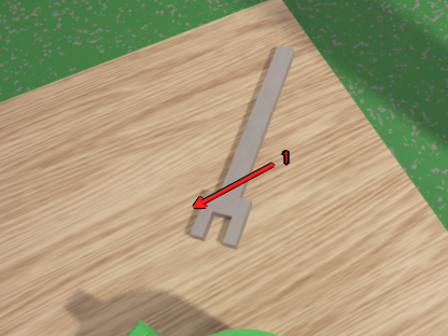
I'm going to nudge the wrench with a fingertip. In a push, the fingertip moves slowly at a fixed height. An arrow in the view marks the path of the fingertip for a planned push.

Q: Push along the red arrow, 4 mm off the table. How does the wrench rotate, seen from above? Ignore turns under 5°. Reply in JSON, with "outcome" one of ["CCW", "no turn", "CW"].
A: {"outcome": "CW"}
